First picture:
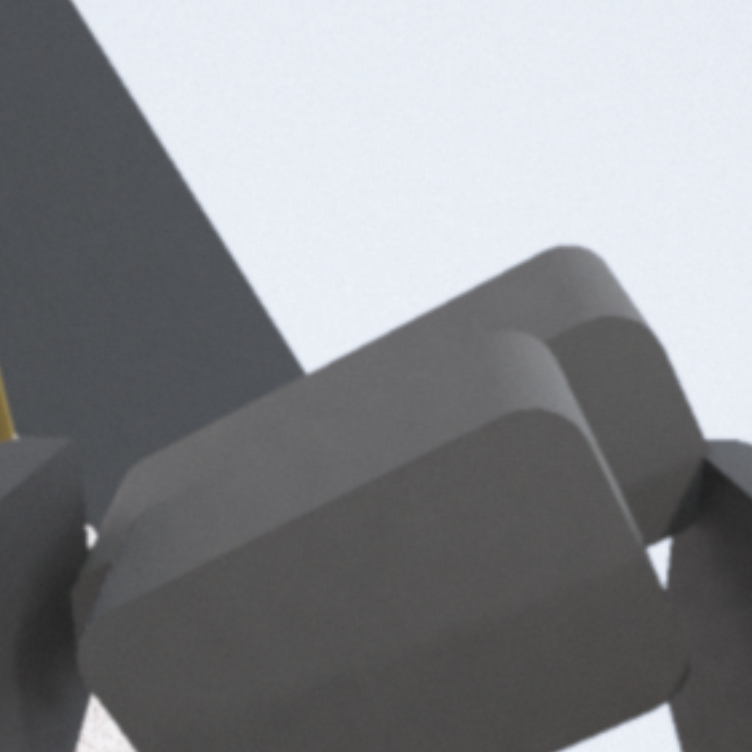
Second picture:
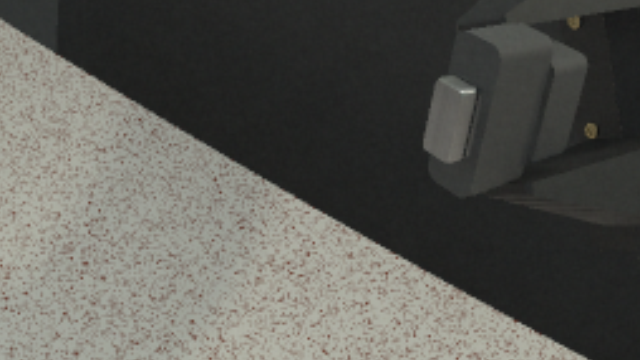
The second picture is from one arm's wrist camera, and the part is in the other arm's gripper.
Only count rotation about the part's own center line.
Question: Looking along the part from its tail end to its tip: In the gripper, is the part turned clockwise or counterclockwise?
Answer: Counterclockwise

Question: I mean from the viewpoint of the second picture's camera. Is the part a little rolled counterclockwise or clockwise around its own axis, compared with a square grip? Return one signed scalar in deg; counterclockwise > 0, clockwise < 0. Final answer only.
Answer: -28

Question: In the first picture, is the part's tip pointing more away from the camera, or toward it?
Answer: Away

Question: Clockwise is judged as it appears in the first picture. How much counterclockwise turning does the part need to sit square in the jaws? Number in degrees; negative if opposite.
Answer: -28

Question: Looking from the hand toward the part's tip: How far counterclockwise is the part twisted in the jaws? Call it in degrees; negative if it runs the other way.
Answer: 28
